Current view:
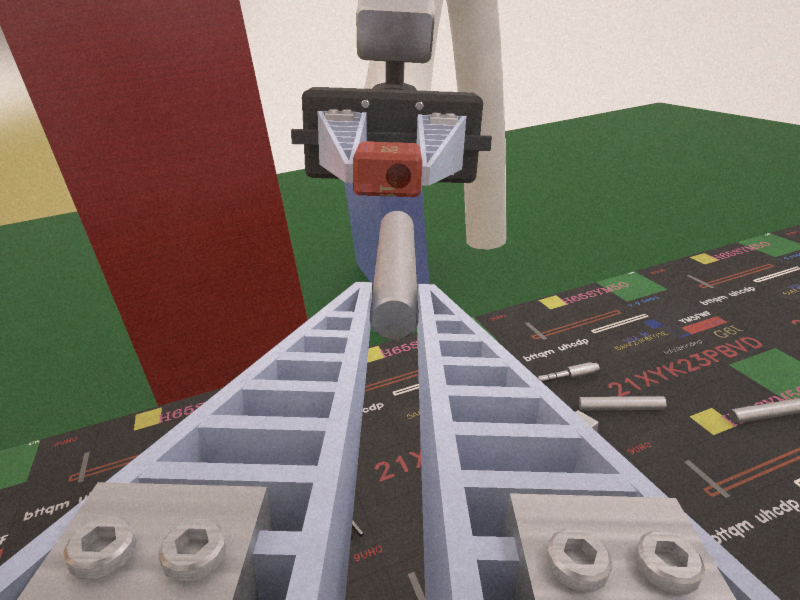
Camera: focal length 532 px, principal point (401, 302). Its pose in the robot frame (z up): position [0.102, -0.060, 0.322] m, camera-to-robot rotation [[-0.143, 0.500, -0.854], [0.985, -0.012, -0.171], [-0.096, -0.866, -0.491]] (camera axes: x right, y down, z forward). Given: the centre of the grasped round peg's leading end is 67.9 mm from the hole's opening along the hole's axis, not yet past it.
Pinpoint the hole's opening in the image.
(398, 176)
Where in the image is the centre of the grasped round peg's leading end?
(397, 226)
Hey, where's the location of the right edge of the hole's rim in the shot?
(411, 176)
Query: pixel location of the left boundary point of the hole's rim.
(385, 176)
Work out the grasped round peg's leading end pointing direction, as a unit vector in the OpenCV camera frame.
[0.00, -0.44, 0.90]
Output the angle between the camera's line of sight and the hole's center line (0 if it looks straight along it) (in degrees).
13°
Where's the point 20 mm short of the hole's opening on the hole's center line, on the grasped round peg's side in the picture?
(398, 186)
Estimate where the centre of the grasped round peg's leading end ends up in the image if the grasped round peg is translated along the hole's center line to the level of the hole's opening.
(398, 180)
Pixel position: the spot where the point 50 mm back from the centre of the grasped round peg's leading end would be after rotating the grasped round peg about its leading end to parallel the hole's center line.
(395, 285)
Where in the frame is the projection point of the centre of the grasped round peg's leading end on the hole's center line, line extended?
(397, 220)
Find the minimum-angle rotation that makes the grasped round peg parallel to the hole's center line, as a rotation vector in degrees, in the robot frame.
[0, 0, 0]
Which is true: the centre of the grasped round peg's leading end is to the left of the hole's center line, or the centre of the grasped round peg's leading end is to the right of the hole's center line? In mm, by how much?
0.0 mm
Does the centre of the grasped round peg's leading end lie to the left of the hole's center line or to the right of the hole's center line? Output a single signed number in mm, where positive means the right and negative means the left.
0.0
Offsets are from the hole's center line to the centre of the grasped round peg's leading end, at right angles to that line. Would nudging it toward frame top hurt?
No
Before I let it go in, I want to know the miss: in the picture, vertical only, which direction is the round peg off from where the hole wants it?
Down
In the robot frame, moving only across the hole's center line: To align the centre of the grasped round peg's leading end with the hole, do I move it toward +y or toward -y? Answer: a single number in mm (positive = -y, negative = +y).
-0.2
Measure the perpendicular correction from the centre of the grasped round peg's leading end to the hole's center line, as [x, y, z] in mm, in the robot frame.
[-0.1, 0.2, 1.9]
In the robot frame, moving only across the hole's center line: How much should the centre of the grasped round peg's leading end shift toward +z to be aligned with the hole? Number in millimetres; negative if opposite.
1.9
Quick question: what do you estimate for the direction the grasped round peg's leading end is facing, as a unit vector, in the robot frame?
[-0.99, -0.15, -0.06]
